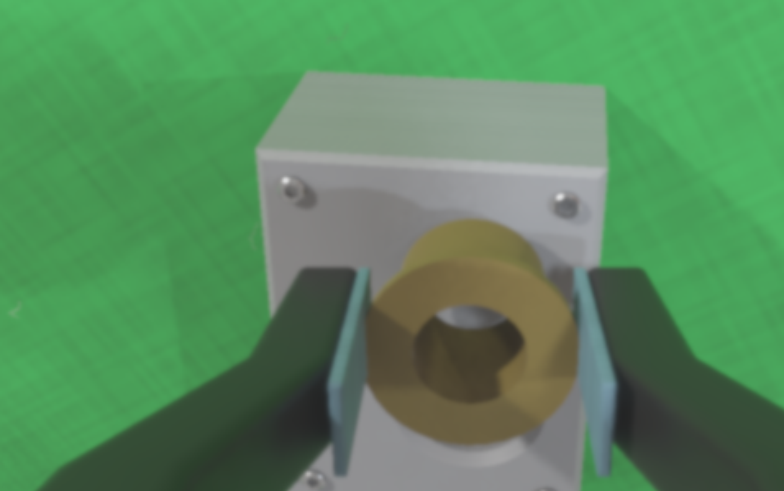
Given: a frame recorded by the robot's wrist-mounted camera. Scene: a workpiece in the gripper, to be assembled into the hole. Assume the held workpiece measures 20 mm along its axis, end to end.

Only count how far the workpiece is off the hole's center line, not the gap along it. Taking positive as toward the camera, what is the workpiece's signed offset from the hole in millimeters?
+25.8 mm
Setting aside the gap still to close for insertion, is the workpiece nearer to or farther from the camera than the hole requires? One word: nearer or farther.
nearer
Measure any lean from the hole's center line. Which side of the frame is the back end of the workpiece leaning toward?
Right
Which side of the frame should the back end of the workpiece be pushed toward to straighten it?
Left
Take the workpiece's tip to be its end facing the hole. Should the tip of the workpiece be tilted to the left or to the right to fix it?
The tip should be tilted to the right.
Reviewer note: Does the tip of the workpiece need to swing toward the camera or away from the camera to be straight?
The tip needs to swing 3° toward the camera.
